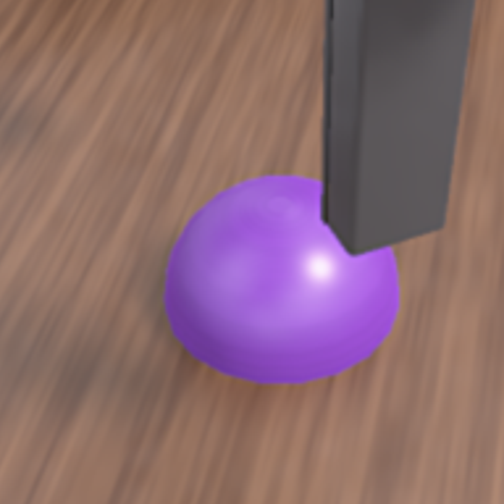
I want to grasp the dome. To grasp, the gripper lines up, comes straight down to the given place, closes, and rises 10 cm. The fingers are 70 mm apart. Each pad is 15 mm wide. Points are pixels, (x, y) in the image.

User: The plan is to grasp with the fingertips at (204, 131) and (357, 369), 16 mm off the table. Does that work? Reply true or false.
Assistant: false
